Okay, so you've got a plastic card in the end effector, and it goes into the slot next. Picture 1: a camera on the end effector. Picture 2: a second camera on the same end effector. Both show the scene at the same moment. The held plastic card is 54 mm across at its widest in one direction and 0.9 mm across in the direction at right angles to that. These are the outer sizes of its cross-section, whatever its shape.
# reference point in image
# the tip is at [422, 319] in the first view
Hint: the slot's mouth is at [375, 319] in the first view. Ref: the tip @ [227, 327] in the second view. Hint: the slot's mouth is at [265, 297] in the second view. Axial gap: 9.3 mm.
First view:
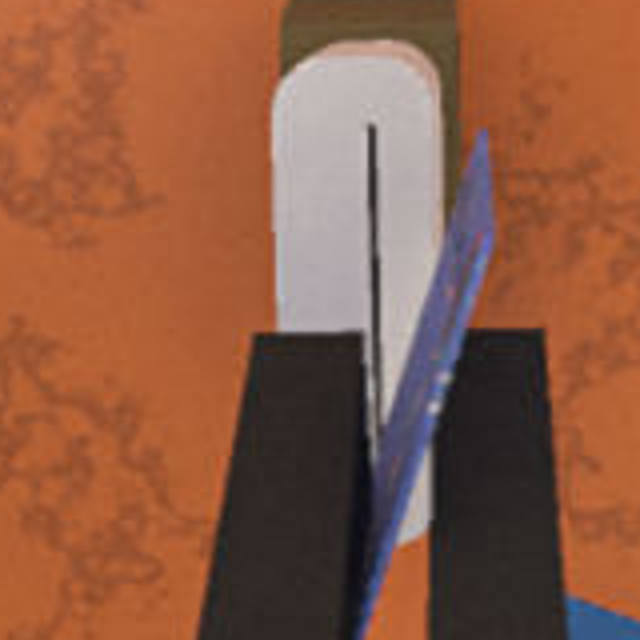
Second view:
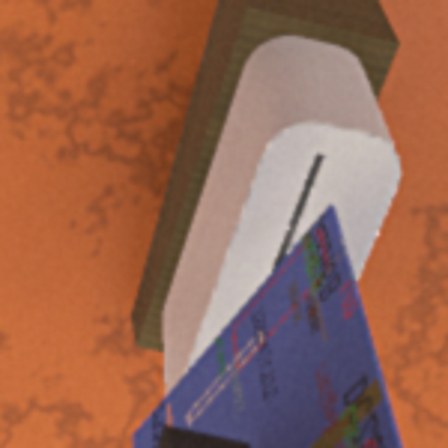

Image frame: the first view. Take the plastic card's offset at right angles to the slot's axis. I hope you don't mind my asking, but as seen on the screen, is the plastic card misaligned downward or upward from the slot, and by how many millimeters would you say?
Upward, 2 mm
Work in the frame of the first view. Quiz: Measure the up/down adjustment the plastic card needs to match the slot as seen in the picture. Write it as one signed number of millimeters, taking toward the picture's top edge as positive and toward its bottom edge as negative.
-2 mm
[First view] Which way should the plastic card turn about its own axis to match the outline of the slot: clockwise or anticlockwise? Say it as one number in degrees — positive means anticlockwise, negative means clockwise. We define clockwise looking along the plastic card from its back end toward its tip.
19
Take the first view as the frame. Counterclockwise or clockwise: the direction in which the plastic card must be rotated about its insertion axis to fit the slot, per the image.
counterclockwise
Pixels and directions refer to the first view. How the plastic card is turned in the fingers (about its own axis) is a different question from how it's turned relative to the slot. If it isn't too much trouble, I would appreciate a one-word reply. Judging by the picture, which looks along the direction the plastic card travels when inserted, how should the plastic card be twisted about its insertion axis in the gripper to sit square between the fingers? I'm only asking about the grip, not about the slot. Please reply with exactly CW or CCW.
CCW
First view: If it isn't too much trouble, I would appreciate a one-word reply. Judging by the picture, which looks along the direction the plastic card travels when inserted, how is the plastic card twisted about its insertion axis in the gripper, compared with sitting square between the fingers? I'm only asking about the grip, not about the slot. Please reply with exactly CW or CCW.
CW
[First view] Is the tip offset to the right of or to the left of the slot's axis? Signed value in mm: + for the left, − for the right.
-7
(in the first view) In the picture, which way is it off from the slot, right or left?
right
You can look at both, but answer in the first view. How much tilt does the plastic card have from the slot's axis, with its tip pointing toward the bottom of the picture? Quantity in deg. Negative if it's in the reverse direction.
0
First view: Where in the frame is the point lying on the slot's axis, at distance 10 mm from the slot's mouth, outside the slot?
[371, 336]
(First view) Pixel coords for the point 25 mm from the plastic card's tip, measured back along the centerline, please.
[415, 365]
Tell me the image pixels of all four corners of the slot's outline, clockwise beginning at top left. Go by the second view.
[314, 160], [322, 162], [223, 416], [216, 415]
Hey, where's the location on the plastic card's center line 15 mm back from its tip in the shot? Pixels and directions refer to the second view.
[233, 379]
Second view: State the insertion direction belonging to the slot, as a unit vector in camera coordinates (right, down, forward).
[0.08, -0.56, 0.83]
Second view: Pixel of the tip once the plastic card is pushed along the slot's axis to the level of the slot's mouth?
[224, 297]
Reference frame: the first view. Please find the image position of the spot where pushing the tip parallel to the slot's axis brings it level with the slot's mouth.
[424, 305]
